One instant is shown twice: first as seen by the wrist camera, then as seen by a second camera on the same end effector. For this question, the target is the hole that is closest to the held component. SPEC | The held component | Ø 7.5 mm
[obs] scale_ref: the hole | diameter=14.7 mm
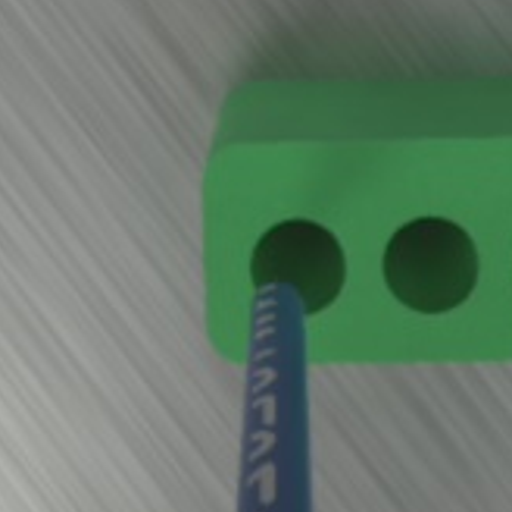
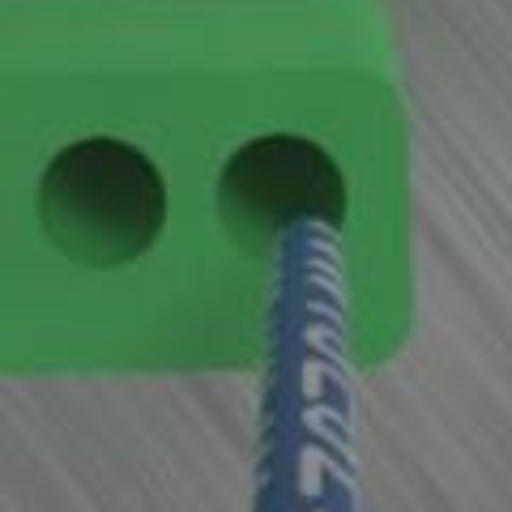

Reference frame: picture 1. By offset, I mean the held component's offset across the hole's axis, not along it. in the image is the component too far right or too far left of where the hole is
too far left
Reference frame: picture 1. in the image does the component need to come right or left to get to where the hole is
right
